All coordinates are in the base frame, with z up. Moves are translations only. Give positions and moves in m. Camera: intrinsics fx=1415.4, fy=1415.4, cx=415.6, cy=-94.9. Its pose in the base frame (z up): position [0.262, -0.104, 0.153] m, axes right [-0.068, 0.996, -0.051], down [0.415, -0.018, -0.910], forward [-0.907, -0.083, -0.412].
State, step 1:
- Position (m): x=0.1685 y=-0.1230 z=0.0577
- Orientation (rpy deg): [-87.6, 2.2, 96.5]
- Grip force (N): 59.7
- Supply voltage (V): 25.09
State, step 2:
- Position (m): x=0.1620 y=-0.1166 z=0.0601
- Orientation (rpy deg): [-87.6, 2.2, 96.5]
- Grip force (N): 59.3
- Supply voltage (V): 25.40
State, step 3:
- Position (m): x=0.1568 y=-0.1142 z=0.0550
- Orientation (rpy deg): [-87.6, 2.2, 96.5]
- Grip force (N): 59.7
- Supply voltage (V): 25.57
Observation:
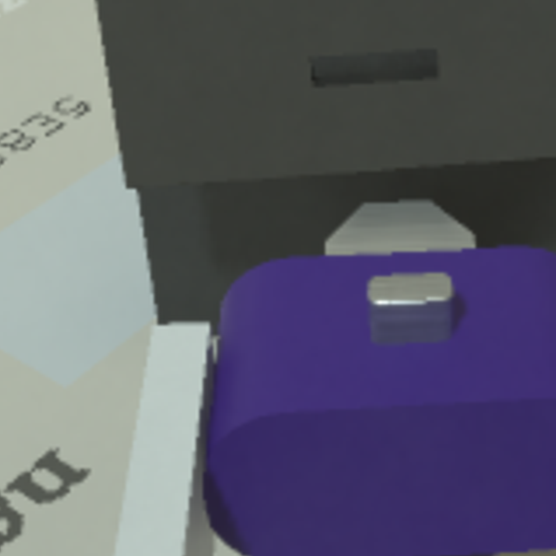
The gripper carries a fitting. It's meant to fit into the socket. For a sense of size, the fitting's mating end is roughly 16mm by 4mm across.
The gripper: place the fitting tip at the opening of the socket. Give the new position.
x=0.1325 y=-0.1187 z=0.0591

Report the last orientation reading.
[-87.6, 2.2, 96.5]

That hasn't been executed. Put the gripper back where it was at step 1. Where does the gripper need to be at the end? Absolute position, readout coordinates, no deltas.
x=0.1685 y=-0.1230 z=0.0577
